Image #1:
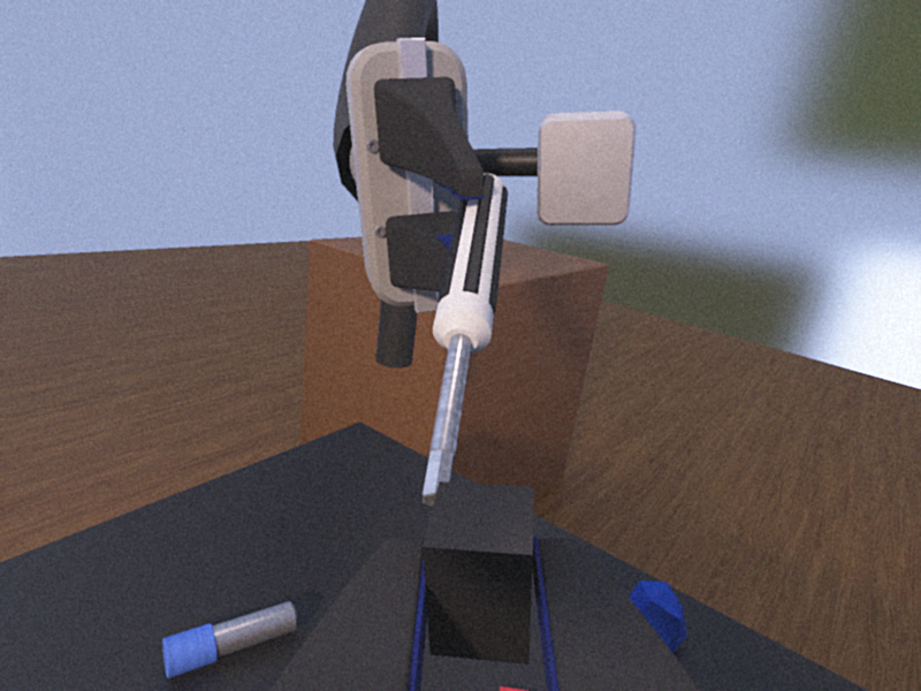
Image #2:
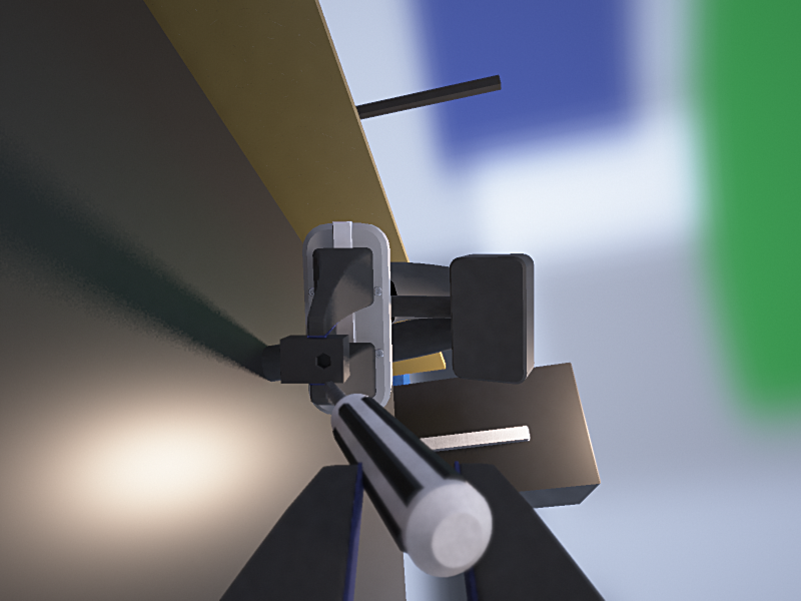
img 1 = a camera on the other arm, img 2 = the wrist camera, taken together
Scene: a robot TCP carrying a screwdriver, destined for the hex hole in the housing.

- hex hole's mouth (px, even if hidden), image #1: (486,518)
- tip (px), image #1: (434,501)
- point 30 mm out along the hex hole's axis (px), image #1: (497,428)
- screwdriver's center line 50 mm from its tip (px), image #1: (463,321)
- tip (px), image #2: (329,387)
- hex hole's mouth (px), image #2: (323,361)
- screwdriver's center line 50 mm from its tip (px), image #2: (358,422)
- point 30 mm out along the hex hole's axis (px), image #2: (305,376)
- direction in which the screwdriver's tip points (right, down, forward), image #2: [-0.30, -0.02, 0.95]
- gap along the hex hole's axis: 1 mm
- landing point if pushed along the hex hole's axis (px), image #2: (329,386)
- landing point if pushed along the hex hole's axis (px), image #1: (433,504)

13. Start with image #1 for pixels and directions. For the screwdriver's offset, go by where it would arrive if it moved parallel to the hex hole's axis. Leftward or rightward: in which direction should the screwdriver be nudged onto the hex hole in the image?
Rightward

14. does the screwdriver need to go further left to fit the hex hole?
no

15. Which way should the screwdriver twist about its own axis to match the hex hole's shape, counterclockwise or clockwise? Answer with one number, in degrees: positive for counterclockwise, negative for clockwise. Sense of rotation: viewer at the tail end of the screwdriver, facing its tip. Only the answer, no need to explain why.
23

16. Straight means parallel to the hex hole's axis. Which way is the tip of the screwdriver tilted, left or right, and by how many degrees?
Right, 3 degrees

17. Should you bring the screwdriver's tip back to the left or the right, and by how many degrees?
The left, 3°

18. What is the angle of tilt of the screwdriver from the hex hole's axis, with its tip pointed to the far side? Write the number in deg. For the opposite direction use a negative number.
19

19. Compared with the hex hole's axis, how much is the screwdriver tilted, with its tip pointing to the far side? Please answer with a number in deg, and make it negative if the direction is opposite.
19

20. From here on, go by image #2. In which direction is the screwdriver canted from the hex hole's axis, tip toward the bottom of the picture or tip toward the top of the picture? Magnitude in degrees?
0°
